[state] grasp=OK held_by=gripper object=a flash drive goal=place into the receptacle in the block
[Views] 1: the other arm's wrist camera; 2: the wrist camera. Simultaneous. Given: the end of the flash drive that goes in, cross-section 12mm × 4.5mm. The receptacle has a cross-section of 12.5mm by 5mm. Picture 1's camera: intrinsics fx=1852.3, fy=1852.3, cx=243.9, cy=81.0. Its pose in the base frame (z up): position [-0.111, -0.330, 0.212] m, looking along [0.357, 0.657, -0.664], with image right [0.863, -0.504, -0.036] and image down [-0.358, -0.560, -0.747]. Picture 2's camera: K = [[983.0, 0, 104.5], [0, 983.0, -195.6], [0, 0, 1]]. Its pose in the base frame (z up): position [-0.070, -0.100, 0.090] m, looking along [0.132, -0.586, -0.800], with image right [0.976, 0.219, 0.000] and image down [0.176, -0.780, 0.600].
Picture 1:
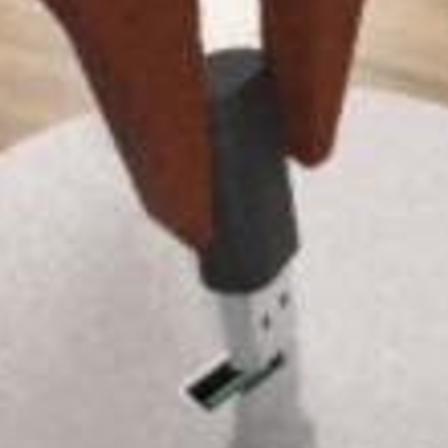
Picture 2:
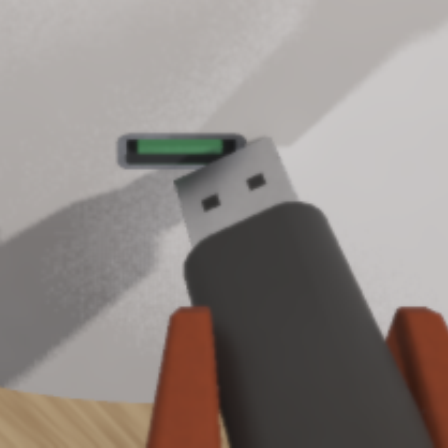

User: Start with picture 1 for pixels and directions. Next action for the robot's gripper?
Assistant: Tilt the flash drive's back end 6° right and 19° to the near side, pivoting on its leading end. Turn it 23° clockwise, as seen from its back end. Shift the flash drive 4.5 mm left and 2.8 mm to the near side. Then guide it straight in.
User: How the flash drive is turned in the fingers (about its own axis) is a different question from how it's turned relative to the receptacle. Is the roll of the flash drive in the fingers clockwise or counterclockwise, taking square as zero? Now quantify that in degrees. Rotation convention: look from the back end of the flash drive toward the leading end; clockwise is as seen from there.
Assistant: counterclockwise, 24°
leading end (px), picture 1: (265, 346)
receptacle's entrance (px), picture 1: (232, 375)
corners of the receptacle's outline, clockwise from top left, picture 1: (183, 391), (254, 338), (280, 359), (209, 413)
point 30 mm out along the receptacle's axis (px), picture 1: (222, 212)
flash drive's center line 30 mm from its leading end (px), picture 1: (230, 138)
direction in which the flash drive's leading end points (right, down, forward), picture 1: [0.15, 0.91, 0.39]
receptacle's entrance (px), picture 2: (180, 151)
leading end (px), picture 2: (227, 171)
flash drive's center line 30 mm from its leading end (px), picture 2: (316, 412)
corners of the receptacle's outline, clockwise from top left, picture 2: (126, 138), (237, 138), (234, 164), (125, 164)
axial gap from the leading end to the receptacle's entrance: 2.0 mm
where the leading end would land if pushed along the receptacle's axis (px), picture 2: (226, 155)
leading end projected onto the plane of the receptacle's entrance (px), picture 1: (265, 356)
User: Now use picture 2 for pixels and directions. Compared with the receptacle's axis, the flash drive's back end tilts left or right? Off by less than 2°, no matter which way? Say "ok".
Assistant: right
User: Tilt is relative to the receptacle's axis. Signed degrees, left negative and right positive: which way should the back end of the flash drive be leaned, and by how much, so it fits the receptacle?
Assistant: -9°
